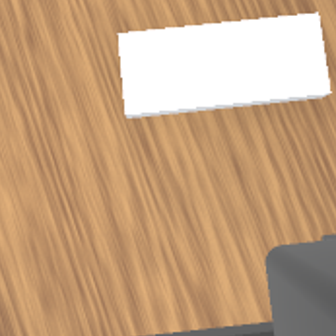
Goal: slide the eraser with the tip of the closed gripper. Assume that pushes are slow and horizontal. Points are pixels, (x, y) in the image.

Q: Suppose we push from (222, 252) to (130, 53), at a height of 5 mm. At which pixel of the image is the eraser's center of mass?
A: (221, 66)

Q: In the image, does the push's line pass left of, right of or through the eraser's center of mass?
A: Left of it

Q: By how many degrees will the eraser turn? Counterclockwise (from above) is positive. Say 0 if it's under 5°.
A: -32
